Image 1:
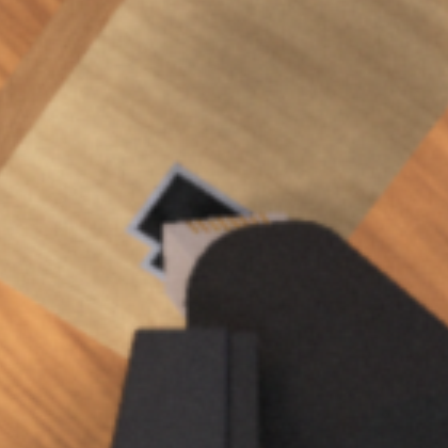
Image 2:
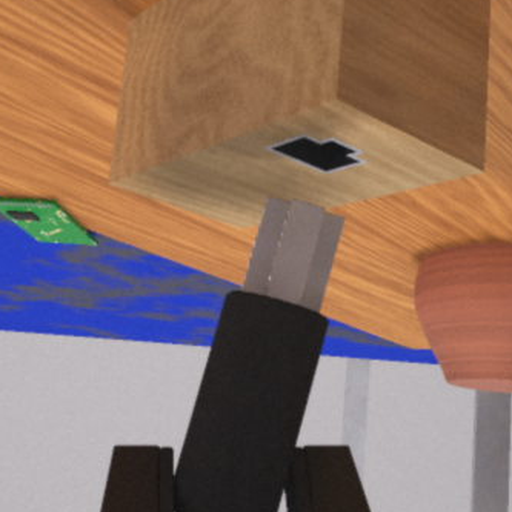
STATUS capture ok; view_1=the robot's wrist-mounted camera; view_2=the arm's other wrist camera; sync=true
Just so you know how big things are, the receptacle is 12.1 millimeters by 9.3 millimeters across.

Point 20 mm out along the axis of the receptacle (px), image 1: (227, 314)
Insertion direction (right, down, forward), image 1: [-0.11, -0.22, 0.97]
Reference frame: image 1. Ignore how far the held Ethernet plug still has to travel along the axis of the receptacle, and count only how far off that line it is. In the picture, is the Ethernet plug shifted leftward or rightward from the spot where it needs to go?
It's shifted rightward.
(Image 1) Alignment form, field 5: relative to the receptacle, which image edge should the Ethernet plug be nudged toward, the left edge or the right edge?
Left edge
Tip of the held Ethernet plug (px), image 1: (223, 251)
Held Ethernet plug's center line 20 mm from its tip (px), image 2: (268, 338)
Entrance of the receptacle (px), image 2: (315, 154)
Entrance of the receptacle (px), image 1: (205, 232)
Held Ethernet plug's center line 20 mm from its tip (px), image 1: (289, 321)
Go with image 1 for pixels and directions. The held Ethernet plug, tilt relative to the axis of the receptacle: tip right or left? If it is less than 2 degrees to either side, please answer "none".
Left
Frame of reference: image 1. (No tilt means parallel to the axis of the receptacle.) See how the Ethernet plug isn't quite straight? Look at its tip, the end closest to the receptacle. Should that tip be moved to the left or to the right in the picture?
Right
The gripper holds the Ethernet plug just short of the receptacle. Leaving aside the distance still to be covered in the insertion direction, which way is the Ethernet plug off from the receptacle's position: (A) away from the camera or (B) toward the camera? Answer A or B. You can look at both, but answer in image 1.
B
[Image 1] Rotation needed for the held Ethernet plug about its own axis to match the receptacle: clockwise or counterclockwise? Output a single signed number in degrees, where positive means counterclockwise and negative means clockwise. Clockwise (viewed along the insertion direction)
-37
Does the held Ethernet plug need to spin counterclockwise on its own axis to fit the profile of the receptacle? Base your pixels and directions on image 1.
No
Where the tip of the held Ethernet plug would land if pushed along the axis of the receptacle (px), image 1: (214, 219)
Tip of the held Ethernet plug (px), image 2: (303, 211)
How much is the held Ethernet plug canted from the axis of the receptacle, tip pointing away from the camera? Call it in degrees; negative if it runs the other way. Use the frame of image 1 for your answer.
2
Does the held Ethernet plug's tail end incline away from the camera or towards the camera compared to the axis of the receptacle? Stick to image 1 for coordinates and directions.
Towards
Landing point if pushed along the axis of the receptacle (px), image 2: (308, 157)
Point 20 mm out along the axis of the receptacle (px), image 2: (305, 283)
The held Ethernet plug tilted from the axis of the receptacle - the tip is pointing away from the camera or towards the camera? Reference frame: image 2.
Towards
